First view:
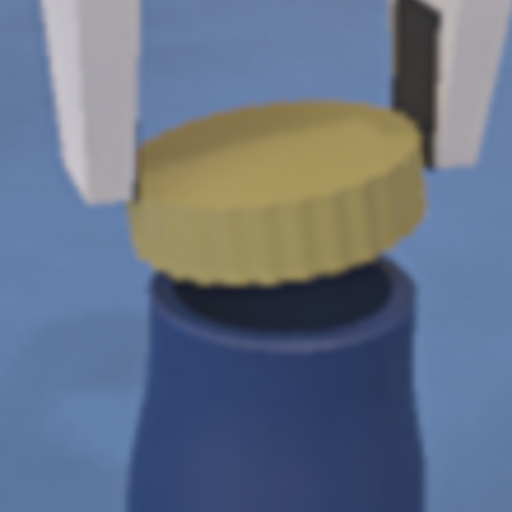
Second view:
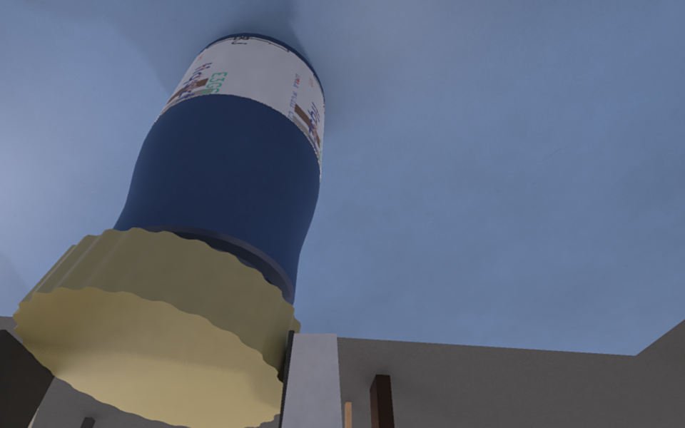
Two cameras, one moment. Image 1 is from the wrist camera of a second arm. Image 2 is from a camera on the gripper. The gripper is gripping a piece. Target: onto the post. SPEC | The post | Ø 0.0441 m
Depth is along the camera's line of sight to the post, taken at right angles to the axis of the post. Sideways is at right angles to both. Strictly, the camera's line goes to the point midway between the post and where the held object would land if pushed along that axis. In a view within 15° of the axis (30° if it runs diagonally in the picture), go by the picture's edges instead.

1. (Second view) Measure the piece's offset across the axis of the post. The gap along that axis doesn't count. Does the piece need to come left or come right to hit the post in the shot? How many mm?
Right, 1.3 mm
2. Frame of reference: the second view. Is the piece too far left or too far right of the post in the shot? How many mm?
Left, 1.3 mm
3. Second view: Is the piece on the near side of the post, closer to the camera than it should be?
Yes
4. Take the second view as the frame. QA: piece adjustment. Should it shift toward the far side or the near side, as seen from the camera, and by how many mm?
Far side, 5.4 mm
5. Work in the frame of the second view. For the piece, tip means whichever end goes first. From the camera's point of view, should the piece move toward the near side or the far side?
Toward the far side.
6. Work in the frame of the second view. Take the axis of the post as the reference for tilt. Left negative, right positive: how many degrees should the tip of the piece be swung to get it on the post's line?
-8°
